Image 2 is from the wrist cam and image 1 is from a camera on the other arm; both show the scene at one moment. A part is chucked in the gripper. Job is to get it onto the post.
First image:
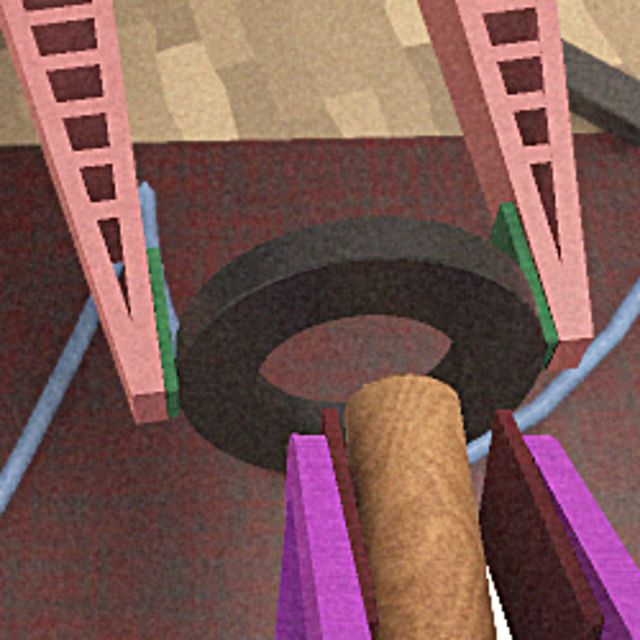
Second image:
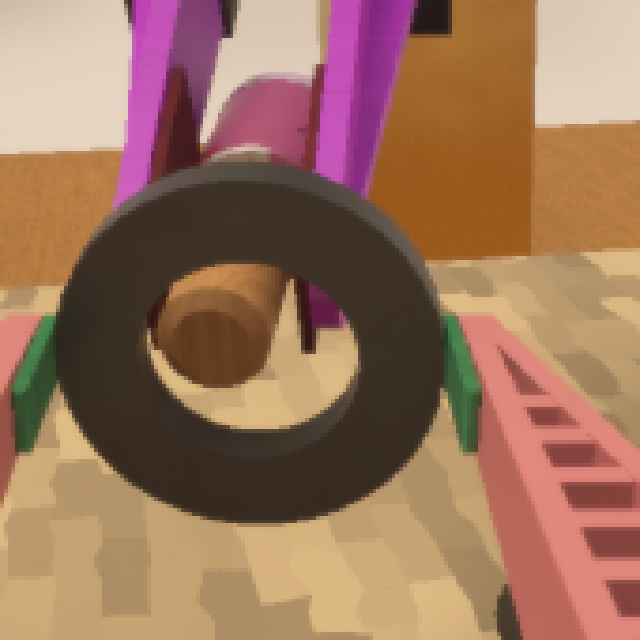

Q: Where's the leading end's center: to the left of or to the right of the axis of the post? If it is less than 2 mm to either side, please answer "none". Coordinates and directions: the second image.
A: right
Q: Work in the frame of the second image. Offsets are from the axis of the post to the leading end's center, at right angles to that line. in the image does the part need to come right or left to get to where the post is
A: left
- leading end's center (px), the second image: [253, 338]
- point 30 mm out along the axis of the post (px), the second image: [160, 494]
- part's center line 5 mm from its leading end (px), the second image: [248, 359]
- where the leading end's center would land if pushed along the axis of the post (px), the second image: [254, 334]
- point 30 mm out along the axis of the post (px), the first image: [377, 221]
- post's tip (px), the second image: [211, 347]
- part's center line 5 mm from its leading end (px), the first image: [352, 349]
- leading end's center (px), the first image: [357, 381]
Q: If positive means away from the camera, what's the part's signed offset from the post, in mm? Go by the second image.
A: -3.4 mm
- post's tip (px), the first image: [399, 396]
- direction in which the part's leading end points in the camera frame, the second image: [0.09, -0.45, 0.89]
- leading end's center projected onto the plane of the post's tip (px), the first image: [358, 387]
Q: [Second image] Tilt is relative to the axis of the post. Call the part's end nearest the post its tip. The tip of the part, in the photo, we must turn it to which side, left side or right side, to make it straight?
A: right
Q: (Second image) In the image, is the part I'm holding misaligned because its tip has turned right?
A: No
